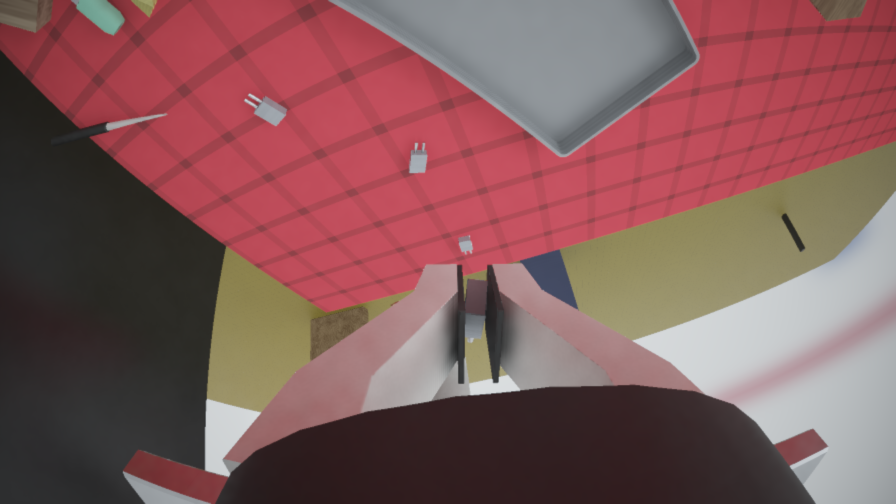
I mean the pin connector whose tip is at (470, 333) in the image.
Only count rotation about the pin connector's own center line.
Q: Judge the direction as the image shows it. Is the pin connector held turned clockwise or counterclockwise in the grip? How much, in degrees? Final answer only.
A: clockwise, 7°
